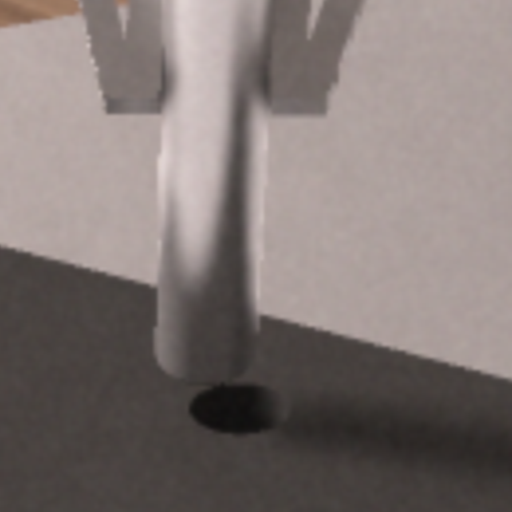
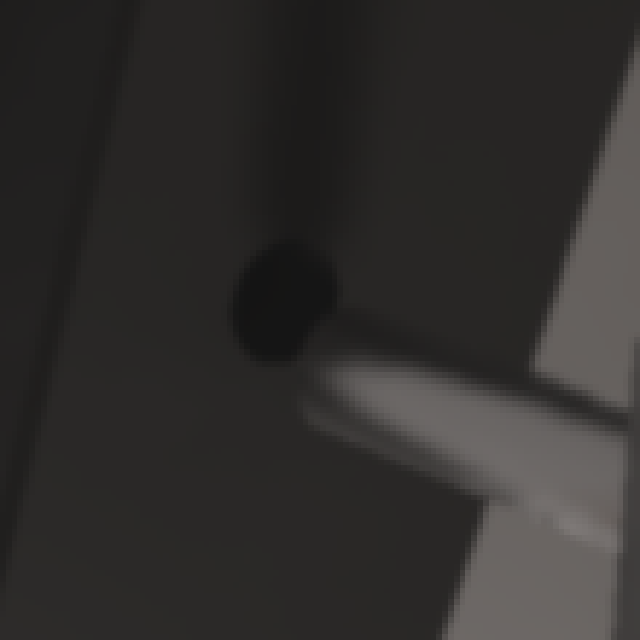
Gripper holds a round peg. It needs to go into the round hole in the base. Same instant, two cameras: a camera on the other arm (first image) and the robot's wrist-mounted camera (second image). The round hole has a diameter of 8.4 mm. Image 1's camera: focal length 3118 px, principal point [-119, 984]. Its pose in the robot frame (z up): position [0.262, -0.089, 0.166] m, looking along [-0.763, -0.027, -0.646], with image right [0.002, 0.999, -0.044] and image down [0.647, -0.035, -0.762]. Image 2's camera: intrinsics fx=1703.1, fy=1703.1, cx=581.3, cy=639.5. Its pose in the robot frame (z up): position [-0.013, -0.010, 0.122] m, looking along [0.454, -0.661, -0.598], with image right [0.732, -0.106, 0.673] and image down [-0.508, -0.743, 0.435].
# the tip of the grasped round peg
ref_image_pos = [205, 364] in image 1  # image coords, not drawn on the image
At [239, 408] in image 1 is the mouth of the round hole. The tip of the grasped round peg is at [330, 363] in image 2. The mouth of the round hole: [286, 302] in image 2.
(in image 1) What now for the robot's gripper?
Tilt the round peg's back end 8° away from the camera, pivoting on its leading end. Shift the round peg 2.9 mm right. Then guide it straight in.
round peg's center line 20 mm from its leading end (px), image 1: [213, 155]
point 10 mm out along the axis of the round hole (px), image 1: [243, 299]
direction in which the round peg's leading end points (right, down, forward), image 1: [0.05, 0.66, 0.75]
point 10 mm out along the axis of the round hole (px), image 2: [379, 354]
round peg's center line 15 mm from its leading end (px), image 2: [505, 432]
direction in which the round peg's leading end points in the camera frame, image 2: [-0.77, -0.36, 0.52]
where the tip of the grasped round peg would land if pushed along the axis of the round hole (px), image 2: [293, 342]
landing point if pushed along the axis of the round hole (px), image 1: [204, 408]
